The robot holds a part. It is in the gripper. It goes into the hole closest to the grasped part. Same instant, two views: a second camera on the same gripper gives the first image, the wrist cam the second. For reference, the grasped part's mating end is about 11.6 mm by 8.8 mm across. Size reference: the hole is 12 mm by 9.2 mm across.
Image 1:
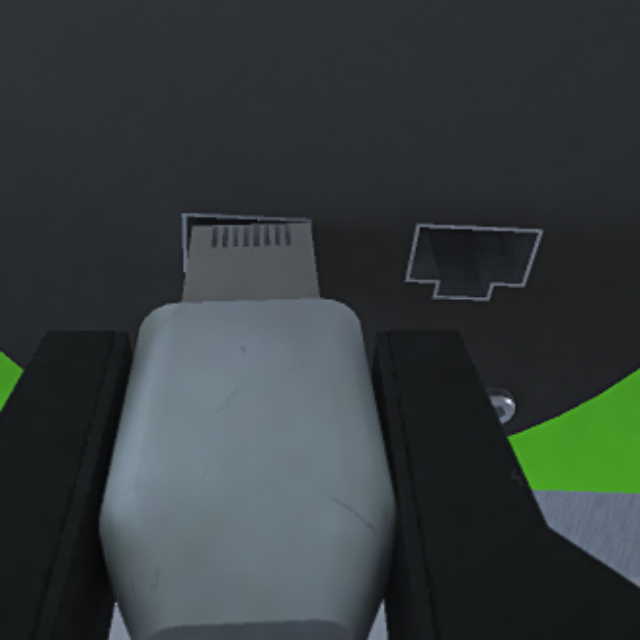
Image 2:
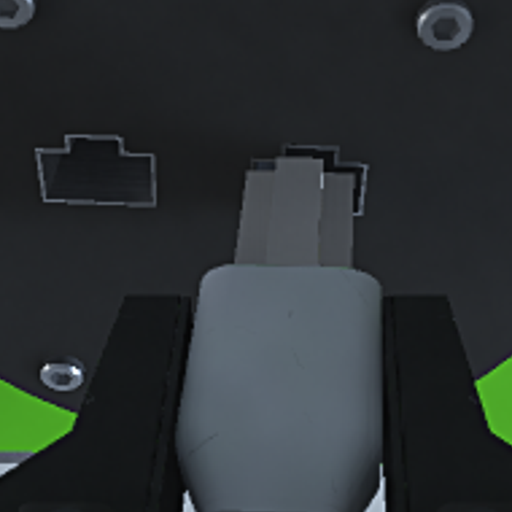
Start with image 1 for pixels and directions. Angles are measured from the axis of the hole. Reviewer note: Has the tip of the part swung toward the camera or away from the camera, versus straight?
The tip has swung 5° away from the camera.

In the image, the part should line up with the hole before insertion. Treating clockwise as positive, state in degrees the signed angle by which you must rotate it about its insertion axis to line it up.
+3°

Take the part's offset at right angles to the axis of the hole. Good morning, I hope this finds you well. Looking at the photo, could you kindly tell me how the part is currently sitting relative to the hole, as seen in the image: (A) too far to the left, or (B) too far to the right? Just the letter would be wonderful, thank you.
B

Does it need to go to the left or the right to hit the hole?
left

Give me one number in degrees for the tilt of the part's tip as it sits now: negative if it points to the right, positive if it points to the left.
+2°
